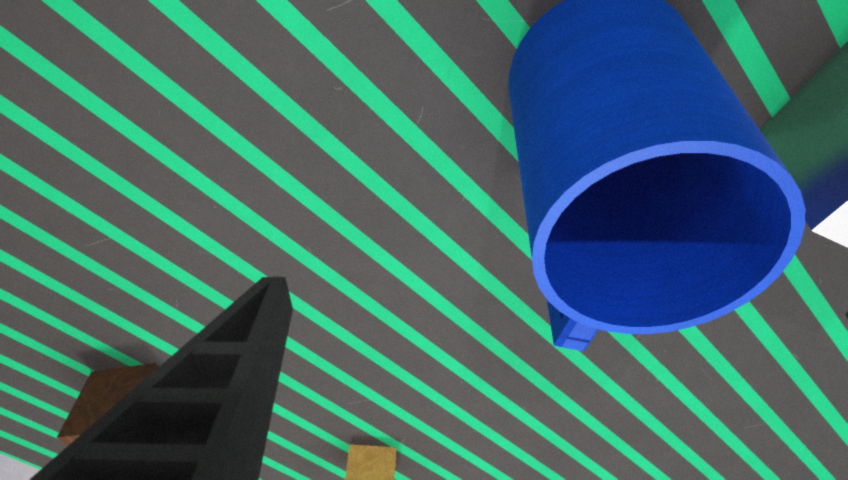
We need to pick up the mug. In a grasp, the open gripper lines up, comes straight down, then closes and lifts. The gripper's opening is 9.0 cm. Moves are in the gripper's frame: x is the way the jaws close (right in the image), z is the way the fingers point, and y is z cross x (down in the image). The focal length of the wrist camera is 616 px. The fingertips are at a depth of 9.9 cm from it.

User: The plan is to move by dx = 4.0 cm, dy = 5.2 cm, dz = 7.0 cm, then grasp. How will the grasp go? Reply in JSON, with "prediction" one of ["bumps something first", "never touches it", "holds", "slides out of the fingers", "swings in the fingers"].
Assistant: {"prediction": "holds"}

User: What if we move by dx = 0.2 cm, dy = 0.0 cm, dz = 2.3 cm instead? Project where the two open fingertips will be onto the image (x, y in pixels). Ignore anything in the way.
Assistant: (325, 205) and (809, 207)

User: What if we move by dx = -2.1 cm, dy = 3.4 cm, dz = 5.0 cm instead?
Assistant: (271, 243) and (618, 245)

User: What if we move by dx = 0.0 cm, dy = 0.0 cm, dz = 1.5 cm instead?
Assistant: (305, 233) and (815, 236)

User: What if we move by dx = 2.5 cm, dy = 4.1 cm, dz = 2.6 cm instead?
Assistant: (442, 333) and (830, 338)
